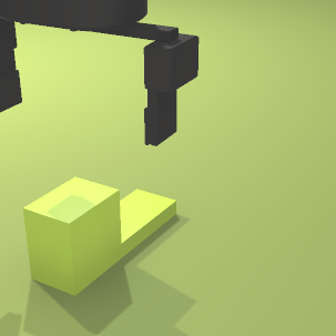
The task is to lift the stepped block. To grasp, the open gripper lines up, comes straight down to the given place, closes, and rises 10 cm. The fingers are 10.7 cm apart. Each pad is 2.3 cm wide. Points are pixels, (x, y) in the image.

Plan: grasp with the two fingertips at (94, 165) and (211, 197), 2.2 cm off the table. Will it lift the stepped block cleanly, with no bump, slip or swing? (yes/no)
no
